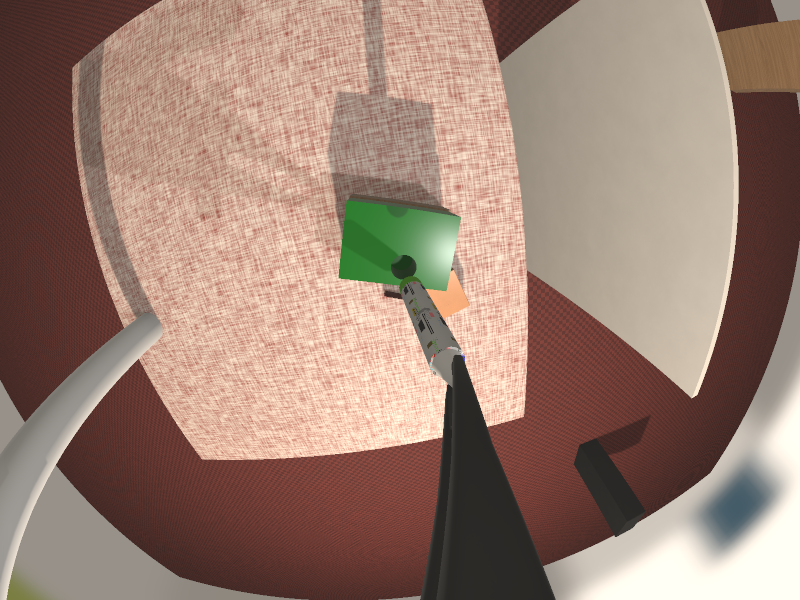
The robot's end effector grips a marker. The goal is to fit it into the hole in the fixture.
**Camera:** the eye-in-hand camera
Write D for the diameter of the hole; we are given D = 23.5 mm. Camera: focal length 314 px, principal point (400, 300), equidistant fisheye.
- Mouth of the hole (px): (403, 267)
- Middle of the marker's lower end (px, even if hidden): (410, 286)
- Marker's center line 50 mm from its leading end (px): (424, 314)
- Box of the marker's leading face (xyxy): [400, 277, 420, 296]
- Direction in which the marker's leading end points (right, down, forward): [-0.14, -0.39, 0.91]
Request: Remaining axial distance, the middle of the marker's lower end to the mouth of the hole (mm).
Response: Hard to tell from this far: probably 40 to 70 mm. A closer look would settle it.
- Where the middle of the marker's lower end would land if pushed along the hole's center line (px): (405, 271)
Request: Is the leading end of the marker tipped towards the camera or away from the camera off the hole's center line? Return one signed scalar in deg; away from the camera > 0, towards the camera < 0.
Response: -3
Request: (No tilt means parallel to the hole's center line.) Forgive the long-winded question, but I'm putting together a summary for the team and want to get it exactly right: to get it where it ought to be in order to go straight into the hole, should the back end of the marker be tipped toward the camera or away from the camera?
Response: Toward
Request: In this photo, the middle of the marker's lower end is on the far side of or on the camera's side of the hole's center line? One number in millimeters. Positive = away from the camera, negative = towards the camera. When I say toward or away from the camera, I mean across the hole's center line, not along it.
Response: 3.8
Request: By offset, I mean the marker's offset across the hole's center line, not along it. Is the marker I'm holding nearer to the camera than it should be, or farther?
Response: It's farther than it should be.
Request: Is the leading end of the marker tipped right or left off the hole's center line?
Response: Left
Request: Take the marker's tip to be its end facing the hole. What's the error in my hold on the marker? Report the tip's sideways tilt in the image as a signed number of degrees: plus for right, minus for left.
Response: -4°
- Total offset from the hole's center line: 3.8 mm
